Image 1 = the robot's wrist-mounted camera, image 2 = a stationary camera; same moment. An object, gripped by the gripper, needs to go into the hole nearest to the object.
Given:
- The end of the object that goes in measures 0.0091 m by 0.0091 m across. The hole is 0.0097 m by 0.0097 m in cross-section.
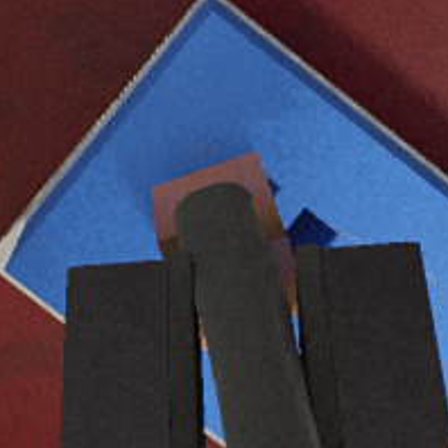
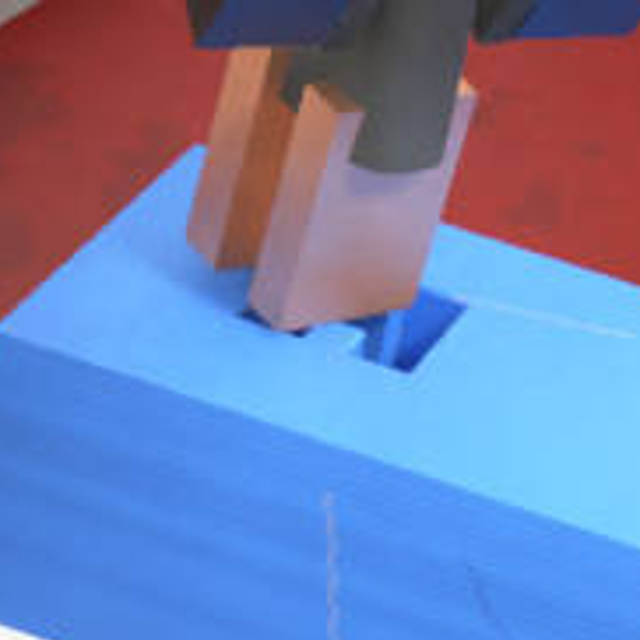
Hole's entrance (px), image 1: (255, 243)
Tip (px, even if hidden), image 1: (221, 218)
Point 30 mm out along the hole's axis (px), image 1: (273, 353)
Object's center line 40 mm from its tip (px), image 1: (273, 438)
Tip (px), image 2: (296, 276)
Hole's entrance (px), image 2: (355, 308)
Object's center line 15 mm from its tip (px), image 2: (365, 32)
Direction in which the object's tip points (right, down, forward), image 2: [-0.24, 0.73, 0.64]
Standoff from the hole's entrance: 0.7 mm
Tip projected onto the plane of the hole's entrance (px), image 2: (294, 288)
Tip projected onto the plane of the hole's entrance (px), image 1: (221, 216)
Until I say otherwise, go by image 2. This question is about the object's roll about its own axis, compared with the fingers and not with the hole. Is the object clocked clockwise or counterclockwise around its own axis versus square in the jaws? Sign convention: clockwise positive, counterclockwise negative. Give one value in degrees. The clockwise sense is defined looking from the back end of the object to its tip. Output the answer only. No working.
-15.0
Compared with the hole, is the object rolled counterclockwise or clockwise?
Clockwise
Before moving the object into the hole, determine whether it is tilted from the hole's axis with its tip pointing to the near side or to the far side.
Far side
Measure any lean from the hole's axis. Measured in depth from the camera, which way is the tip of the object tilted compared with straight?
Away from the camera
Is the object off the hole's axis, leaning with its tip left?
Yes
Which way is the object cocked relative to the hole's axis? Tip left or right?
Left
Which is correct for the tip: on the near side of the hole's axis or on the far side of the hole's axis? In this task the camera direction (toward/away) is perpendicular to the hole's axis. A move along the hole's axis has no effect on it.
Far side
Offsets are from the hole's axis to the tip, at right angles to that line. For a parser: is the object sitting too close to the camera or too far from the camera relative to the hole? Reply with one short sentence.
It is too far from the camera.
